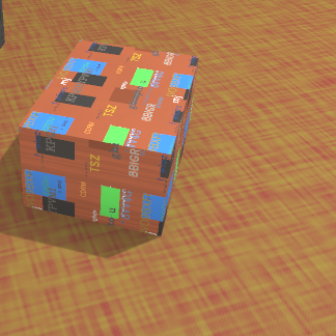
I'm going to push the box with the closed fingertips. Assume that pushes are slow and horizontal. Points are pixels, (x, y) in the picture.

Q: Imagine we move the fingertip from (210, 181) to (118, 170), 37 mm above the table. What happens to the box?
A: It slides, and turns clockwise by about 25° (seen from above).
